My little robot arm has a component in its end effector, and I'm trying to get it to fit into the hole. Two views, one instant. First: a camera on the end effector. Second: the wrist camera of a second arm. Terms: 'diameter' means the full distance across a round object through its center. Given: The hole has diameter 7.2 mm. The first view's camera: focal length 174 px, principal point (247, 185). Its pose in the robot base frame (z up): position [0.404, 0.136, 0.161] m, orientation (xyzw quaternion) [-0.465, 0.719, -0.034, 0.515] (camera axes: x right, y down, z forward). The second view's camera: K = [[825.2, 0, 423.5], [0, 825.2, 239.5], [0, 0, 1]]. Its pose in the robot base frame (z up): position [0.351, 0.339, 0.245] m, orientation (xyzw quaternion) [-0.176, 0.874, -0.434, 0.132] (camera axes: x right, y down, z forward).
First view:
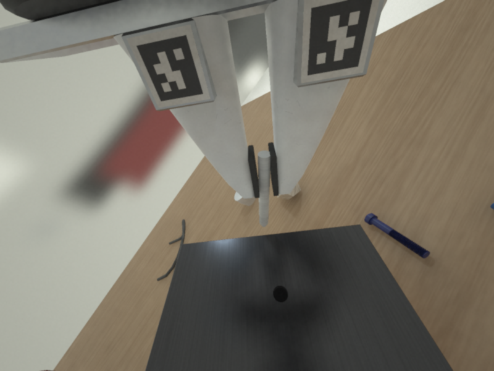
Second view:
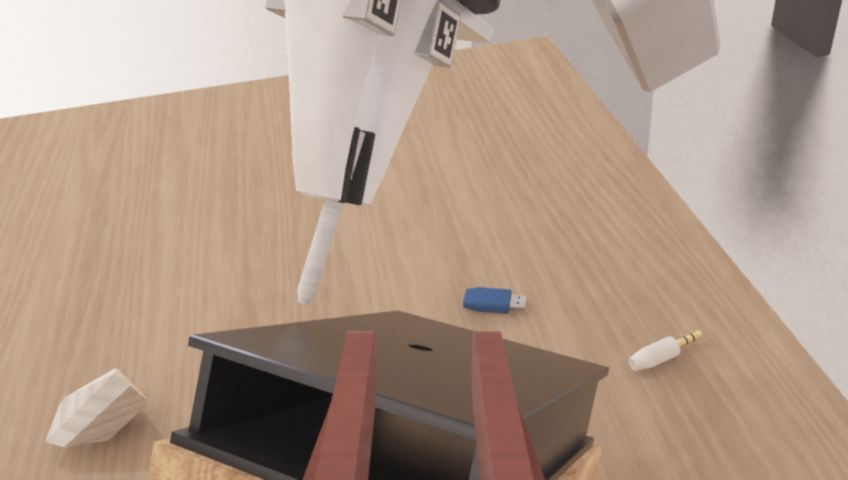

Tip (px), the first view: (263, 224)
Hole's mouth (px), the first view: (280, 293)
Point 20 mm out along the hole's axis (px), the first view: (278, 276)
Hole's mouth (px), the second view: (420, 347)
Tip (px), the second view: (303, 302)
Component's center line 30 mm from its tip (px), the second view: (332, 206)
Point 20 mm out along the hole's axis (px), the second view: (434, 278)
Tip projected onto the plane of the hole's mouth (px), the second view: (300, 316)
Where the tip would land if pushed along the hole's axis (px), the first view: (264, 228)
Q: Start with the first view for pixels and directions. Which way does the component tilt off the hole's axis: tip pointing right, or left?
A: Left
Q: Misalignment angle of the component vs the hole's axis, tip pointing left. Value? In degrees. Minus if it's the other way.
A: 5.2
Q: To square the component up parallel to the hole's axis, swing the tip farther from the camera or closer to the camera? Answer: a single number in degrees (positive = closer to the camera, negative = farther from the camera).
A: 3.9
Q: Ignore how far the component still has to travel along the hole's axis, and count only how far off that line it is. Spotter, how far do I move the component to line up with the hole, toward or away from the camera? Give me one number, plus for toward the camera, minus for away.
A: +38.1 mm
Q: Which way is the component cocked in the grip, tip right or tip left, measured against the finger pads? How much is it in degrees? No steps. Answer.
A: Left, 5.3 degrees
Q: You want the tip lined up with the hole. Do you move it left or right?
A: Right
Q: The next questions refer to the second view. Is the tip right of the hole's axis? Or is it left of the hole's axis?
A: Left
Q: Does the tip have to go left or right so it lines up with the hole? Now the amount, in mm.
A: Right, 35.9 mm
